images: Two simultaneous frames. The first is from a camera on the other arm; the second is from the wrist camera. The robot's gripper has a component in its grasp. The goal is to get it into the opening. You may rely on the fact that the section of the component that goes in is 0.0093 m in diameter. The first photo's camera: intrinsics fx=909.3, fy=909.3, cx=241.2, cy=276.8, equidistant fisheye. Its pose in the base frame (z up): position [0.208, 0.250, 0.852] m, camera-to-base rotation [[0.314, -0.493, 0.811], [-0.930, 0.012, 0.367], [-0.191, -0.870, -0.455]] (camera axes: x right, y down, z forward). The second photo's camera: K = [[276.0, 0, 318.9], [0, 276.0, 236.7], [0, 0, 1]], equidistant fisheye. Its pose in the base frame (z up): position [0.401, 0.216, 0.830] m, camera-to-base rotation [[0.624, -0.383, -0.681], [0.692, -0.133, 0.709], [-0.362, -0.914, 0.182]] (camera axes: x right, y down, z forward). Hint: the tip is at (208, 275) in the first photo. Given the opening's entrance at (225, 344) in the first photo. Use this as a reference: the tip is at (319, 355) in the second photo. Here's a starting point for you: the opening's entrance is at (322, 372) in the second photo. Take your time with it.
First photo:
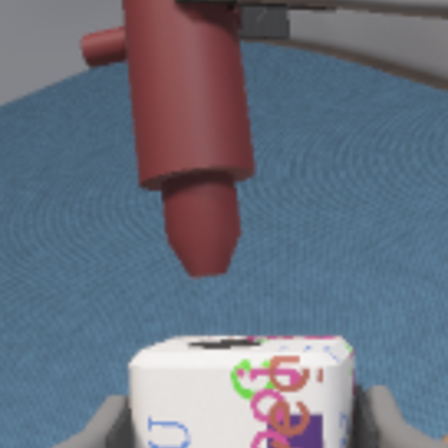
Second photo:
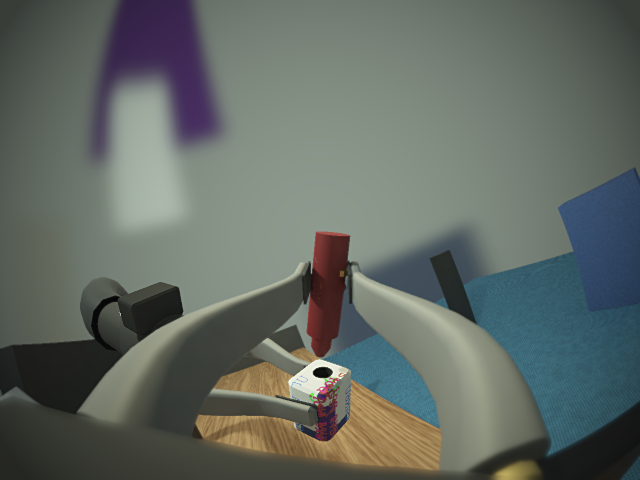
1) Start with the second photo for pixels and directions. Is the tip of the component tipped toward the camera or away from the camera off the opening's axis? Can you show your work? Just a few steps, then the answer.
If it were straight, the component would be seen about 57° from end-on
It's seen about 59° from end-on
Its tail end leans 59 - 57 = 2° away from the camera, so its tip points toward the camera
=> toward
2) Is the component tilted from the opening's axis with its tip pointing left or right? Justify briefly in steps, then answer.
Tip at (319, 355)
50 mm back along its center line: (331, 250)
If it were straight, that would be at (315, 250)
The difference has a component of 16.1 px right
At about 2.4 px/mm, that's 16.1 / 2.4 = 6.7 mm
Its tail end leans asin(6.7 / 50) = 8° that way, so its tip points left
=> left
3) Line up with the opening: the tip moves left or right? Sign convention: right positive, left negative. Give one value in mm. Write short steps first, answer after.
Tip at (319, 355), opening at (322, 372)
Gap along the axis ≈ 8.7 mm
Pushed straight in, it lands at (320, 369)
Its miss has a component of 1.9 px left
Scale that way ≈ 2.1 px/mm
Offset = 1.9 / 2.1 = 0.9 mm
=> 0.9
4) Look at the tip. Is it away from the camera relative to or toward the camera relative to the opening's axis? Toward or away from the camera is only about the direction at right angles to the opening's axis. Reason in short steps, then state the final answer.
The second photo: tip at (319, 355), opening at (322, 372)
The first photo: tip at (208, 275), opening at (225, 344)
Let g be the gap along the axis, d the offset away from the second photo's camera, and s the offset to the right in the second photo
s ≈ -0.9 mm
In the second photo it looks 8.4 mm out along the axis: 0.8 g + 0.6 d = 8.4
In the first photo it looks -1.8 mm across the axis (right is positive): -0.93 d - 0.38 s = -1.8
Solving: g = 8.8 mm, d = 2.3 mm
=> away
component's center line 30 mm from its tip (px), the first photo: (182, 43)
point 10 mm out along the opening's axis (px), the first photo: (222, 264)
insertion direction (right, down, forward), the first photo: [0.03, 1.00, 0.04]
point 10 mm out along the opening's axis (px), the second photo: (321, 355)
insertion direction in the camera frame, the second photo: [0.04, 0.99, 0.15]
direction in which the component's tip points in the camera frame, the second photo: [-0.09, 0.99, 0.11]
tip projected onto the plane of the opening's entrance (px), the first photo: (210, 345)
